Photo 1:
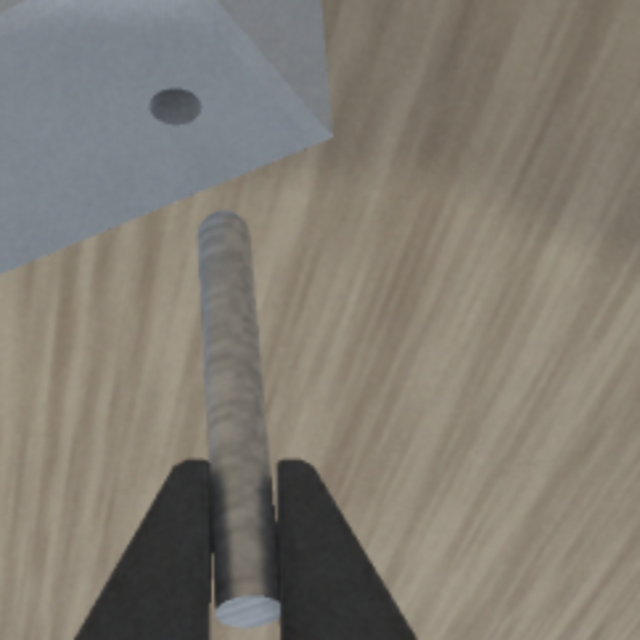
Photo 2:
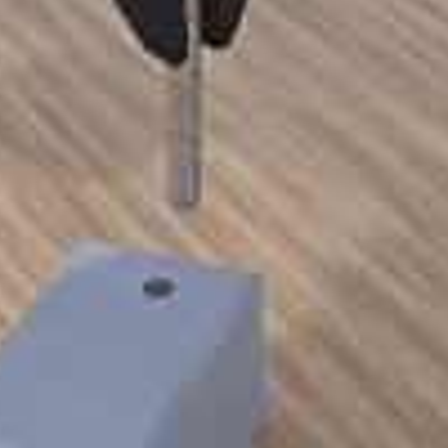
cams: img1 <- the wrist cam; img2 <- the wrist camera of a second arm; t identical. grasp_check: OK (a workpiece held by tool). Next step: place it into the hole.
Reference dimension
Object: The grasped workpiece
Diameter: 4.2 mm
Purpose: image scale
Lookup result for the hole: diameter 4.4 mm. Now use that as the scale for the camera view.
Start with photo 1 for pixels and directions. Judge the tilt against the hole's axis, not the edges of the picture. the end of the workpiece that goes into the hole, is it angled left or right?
left
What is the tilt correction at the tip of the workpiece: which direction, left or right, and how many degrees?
Right, 3°
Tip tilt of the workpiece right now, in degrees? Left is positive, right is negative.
+3°
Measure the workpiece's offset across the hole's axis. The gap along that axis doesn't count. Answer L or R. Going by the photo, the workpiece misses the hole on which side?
R
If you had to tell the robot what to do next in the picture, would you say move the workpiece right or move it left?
I'd say move it left.
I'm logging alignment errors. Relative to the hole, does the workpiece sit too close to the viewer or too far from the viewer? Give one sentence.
It sits too far from the viewer.
